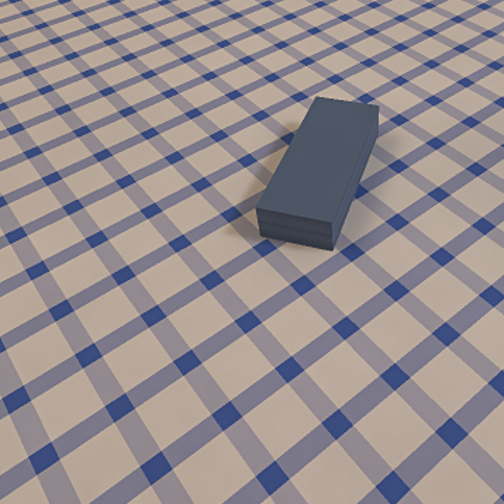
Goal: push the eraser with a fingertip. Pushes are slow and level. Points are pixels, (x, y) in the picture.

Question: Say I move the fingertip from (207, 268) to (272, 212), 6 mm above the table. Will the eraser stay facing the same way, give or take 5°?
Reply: Yes
